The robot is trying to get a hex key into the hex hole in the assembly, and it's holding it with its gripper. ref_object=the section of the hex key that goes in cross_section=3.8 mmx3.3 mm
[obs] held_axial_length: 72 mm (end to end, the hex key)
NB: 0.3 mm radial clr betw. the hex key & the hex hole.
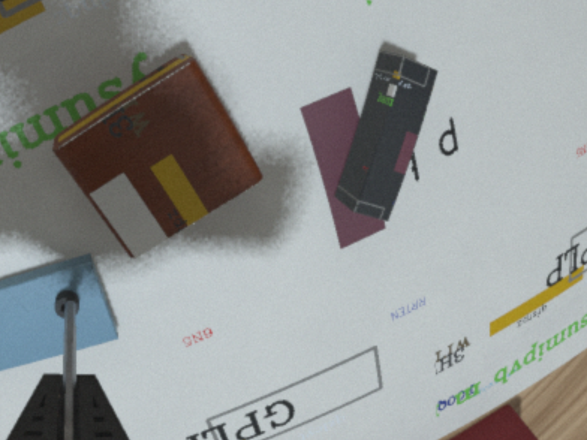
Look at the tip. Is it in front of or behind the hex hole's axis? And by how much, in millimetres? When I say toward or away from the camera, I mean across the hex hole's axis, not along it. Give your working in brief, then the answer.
Tip at (70, 304), hex hole at (66, 308)
Gap along the axis ≈ 2.2 mm
Pushed straight in, it lands at (70, 301)
Its miss has a component of 6.9 px toward the viewer
Scale that way ≈ 2.45 px/mm
Offset = 6.9 / 2.45 = 2.8 mm
So: 2.8 mm in front
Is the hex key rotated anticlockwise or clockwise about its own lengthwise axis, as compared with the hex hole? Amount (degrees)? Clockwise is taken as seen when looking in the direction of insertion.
Can't tell exactly from this view: somewhere between 39° clockwise and 1° clockwise. A closer look or another angle would help.
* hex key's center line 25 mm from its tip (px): (69, 346)
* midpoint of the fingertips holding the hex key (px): (69, 379)
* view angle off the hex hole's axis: 31°
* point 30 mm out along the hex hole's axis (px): (65, 358)
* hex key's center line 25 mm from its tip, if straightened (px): (69, 346)
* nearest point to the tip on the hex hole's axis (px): (66, 311)
